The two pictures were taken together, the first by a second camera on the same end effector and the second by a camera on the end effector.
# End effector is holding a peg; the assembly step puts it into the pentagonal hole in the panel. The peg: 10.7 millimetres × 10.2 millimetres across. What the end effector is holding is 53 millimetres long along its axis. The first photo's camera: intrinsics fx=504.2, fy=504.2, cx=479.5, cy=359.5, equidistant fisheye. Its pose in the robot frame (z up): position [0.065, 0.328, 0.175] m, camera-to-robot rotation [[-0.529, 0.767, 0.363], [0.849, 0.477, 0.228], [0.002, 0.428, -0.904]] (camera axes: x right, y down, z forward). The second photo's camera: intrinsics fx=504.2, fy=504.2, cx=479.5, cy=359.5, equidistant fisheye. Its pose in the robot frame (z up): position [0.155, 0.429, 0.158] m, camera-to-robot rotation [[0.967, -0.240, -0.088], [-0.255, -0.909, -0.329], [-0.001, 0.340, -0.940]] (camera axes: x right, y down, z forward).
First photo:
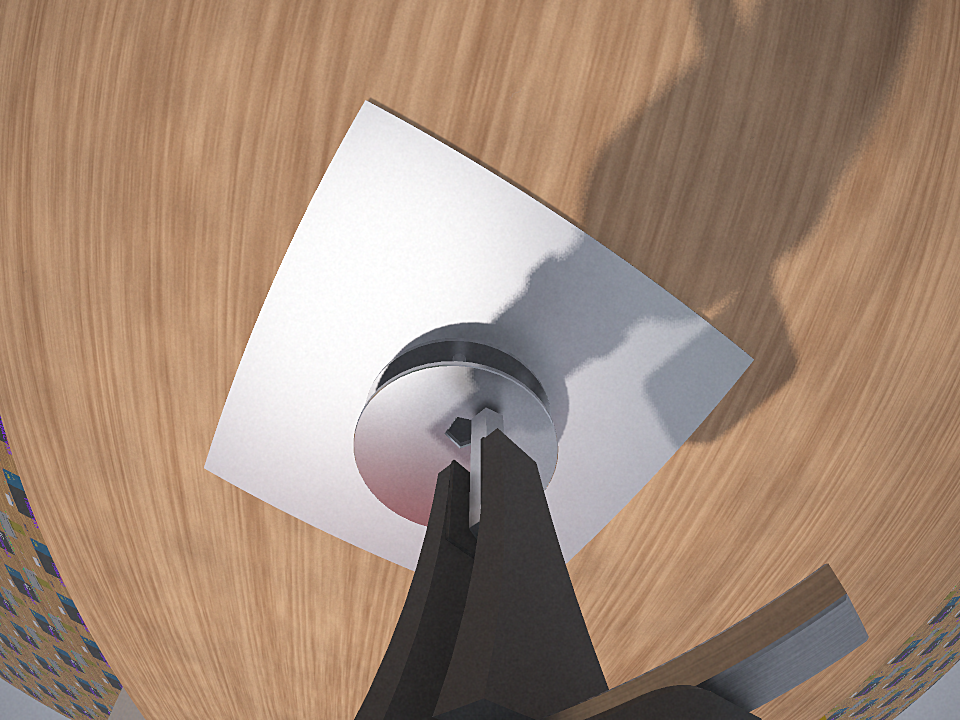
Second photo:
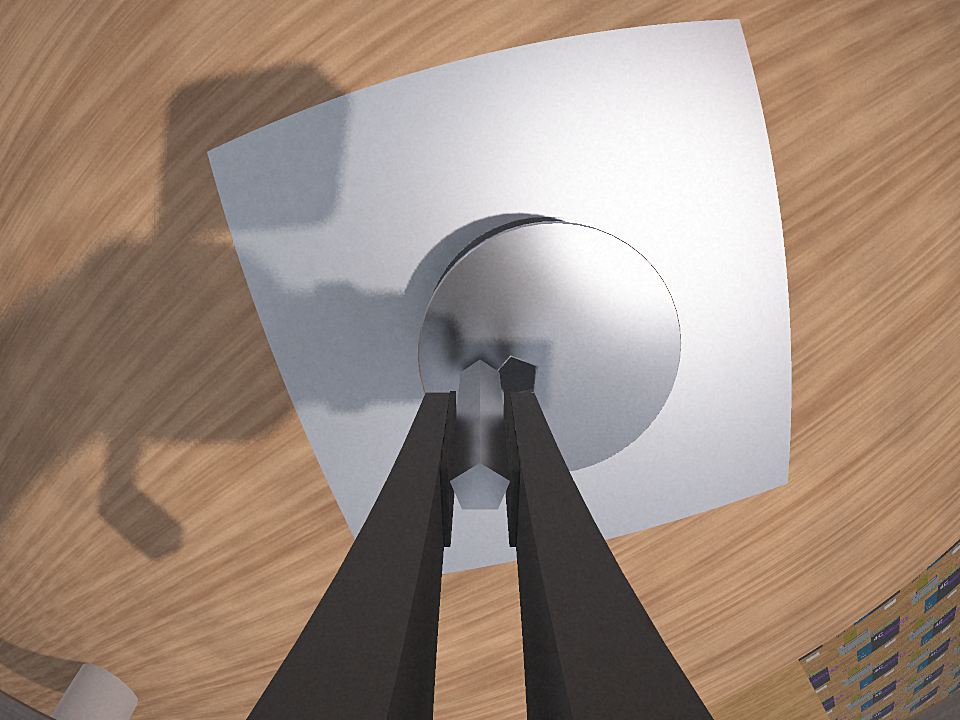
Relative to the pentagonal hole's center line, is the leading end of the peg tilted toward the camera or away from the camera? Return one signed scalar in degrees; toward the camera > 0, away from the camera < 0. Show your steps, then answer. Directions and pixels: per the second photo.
If it were straight, the peg would be seen about 22° from end-on
It's seen about 22° from end-on
Its back end leans 22 - 22 = 0°
Answer: 0
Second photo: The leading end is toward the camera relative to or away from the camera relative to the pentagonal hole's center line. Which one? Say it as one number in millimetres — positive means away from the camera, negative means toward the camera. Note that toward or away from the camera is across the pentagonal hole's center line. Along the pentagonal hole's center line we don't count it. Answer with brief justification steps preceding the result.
The second photo: leading end at (480, 378), pentagonal hole at (516, 378)
The first photo: leading end at (487, 421), pentagonal hole at (464, 432)
Let g be the gap along the axis, d the offset away from the second photo's camera, and s the offset to the right in the second photo
s ≈ -10.1 mm
In the second photo it looks -1.8 mm out along the axis: 0.38 g + 0.92 d + 0.09 s = -1.8
In the first photo it looks -4.1 mm out along the axis: 0.55 g - 0.51 d + 0.65 s = -4.1
Solving: g = 2.6 mm, d = -2.0 mm
Answer: -2.0
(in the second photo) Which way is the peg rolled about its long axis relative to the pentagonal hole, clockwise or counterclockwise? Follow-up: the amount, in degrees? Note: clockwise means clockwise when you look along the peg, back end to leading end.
clockwise, 15 degrees
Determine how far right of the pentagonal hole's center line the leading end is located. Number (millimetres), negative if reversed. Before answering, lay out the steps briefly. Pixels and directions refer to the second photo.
Leading end at (480, 378), pentagonal hole at (516, 378)
Gap along the axis ≈ 2.5 mm
Pushed straight in, it lands at (480, 375)
Its miss has a component of 36.1 px left
Scale that way ≈ 3.59 px/mm
Offset = 36.1 / 3.59 = 10.1 mm
Answer: -10.1
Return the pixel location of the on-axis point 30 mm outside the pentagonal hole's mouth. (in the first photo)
(462, 487)
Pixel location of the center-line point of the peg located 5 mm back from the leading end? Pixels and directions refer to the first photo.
(488, 429)
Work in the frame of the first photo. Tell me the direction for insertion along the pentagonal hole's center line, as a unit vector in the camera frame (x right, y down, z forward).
[0.00, -0.43, 0.90]
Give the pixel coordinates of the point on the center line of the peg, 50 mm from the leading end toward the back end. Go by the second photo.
(480, 480)
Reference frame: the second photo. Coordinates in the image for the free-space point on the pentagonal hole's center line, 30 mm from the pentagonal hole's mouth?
(525, 428)
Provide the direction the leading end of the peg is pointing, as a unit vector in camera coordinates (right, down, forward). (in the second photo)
[0.00, -0.34, 0.94]
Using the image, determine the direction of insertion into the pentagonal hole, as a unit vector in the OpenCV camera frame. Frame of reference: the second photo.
[0.00, -0.34, 0.94]
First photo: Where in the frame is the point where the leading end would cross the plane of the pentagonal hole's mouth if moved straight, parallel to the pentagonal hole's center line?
(487, 417)
